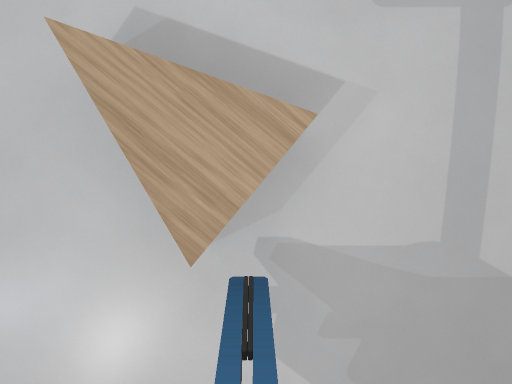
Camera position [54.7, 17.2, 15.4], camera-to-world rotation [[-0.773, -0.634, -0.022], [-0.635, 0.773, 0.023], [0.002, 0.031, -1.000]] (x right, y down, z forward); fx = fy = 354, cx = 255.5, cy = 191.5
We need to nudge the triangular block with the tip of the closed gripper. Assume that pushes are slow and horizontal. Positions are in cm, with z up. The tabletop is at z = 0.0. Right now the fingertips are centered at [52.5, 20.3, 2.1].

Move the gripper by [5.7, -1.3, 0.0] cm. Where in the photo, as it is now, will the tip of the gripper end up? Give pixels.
[154, 158]

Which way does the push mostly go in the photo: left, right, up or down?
up

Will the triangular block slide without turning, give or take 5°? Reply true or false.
false

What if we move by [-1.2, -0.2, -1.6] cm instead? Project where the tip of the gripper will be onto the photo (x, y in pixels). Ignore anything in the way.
[273, 283]

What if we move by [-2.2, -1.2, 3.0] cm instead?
[330, 323]
